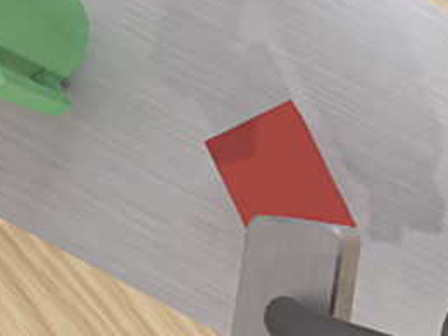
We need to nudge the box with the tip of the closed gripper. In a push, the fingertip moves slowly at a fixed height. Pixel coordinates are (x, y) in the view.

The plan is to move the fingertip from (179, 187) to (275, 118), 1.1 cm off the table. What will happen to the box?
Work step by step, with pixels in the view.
In the view, it goes mostly right.
The center of mass is at (285, 186). Projected to the push's height, it's at (289, 188).
The push's line passes above the center of mass.
Pushing right, above the center of mass, turns it clockwise.
Answer: It slides, and turns clockwise by about 45° (seen from above).
